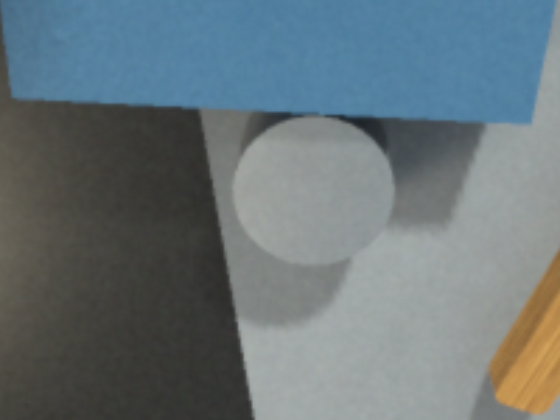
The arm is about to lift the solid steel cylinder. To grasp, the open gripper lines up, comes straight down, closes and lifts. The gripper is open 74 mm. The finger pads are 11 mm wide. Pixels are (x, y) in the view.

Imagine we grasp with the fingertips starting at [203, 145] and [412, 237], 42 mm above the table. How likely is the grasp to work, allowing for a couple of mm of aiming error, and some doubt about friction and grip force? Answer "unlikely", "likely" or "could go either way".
unlikely
